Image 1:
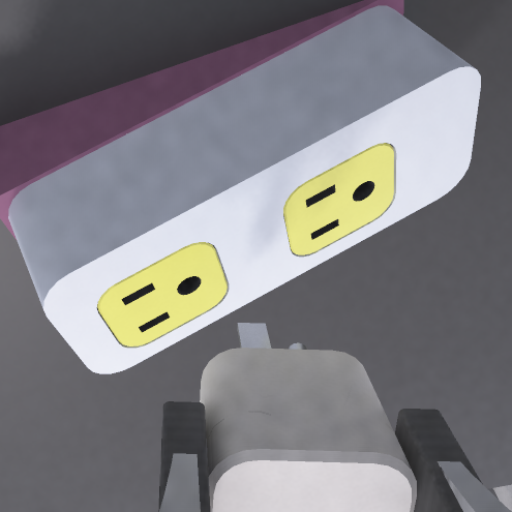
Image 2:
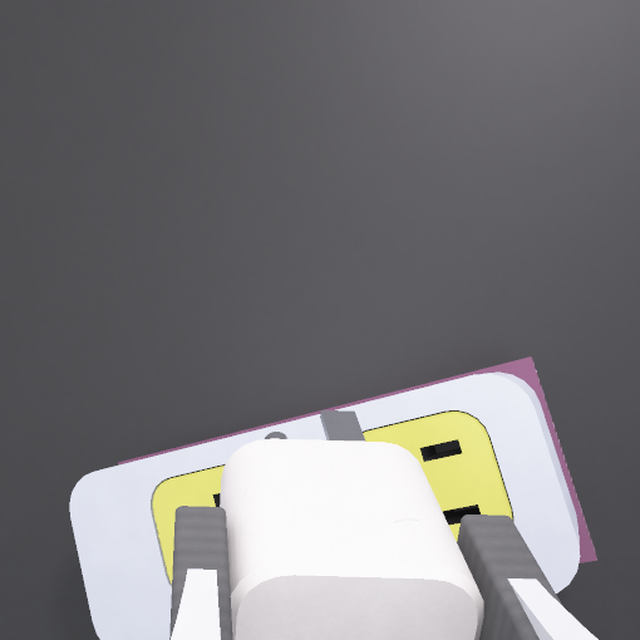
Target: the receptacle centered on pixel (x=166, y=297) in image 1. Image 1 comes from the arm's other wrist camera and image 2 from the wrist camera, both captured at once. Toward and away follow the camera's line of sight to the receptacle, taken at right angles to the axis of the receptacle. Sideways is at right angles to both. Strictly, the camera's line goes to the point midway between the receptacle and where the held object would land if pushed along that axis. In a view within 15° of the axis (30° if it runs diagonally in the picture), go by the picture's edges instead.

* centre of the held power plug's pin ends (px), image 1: (271, 350)
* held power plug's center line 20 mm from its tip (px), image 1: (283, 401)
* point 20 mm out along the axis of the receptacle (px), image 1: (204, 366)
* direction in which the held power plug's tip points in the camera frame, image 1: [0.01, -0.36, 0.93]
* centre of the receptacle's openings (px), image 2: (424, 488)
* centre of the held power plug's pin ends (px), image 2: (306, 442)
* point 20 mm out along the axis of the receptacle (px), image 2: (406, 504)
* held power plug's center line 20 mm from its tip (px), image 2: (322, 504)
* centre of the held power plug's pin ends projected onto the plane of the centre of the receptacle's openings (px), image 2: (330, 434)
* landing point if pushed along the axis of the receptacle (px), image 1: (237, 297)

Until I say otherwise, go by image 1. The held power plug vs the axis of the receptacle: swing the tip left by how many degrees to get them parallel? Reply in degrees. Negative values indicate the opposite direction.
12

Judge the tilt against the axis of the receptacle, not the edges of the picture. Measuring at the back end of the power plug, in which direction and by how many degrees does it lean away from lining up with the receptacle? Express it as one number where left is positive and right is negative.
+12°

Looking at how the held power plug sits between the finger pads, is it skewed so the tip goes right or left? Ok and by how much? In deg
0°

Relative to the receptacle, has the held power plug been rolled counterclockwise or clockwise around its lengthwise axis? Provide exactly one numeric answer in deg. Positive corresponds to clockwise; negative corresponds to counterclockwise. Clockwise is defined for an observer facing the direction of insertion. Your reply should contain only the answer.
23

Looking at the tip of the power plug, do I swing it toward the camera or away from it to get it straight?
Toward

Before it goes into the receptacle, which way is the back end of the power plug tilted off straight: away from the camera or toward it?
The back end is tilted 33° toward the camera.

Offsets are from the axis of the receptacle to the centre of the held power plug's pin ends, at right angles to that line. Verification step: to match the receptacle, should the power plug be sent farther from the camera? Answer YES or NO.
NO
